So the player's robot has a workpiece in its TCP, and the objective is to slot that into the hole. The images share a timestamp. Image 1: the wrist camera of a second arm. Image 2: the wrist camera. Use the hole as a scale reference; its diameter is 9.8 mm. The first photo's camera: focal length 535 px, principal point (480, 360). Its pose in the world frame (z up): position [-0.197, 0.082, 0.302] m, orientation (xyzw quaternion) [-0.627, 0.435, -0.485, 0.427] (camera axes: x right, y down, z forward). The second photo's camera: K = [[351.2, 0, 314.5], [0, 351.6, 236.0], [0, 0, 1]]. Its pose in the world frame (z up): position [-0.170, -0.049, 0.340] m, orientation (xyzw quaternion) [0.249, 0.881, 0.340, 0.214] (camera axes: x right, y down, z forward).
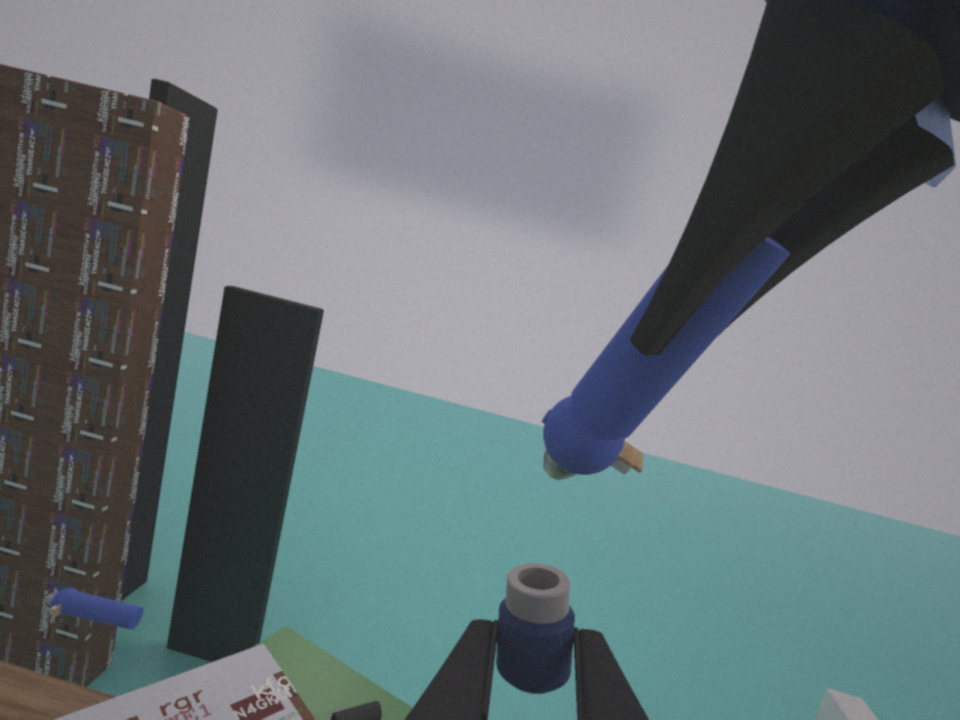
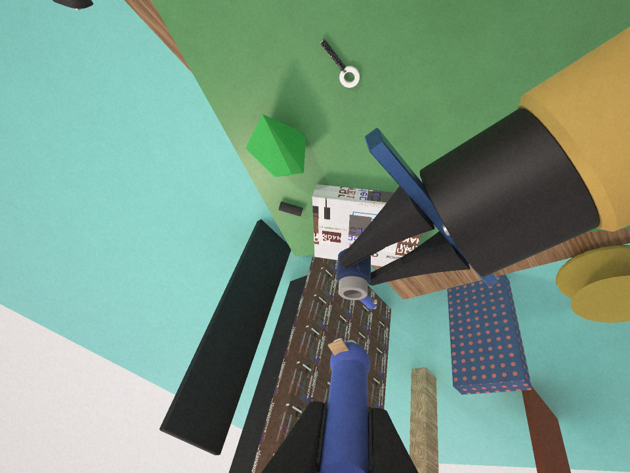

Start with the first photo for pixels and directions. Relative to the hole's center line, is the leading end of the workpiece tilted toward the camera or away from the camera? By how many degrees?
21° away
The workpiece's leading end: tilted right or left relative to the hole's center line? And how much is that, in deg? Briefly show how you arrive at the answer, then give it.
Leading end at (553, 470)
30 mm back along its center line: (633, 372)
If it were straight, that would be at (561, 337)
The difference has a component of 70.8 px right
At about 4.92 px/mm, that's 70.8 / 4.92 = 14.4 mm
Its tail end leans asin(14.4 / 30) = 29° that way, so its leading end points left
Final answer: 29° left
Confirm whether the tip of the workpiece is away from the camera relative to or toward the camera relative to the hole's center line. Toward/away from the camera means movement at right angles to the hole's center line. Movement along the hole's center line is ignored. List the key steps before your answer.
The first photo: leading end at (553, 470), hole at (538, 578)
The second photo: leading end at (351, 345), hole at (352, 294)
Let g be the gap along the axis, d the offset away from the first photo's camera, and s the offset to the right in the first photo
s ≈ 1.9 mm
In the first photo it looks 22.7 mm out along the axis: 0.87 g + 0.49 d = 22.7
In the second photo it looks 0.1 mm across the axis (right is positive): -0.83 d - 0.56 s = 0.1
Solving: g = 26.9 mm, d = -1.4 mm
Final answer: toward
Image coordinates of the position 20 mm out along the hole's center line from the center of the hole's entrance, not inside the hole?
(543, 496)
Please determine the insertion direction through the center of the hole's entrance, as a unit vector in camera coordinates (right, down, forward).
[-0.04, 0.99, 0.13]
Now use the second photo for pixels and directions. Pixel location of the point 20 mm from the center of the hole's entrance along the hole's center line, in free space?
(351, 332)
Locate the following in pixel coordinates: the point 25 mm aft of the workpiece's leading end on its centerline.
(348, 385)
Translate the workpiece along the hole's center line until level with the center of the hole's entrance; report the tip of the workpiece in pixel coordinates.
(353, 292)
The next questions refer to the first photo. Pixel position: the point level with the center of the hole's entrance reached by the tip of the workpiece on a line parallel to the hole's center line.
(546, 582)
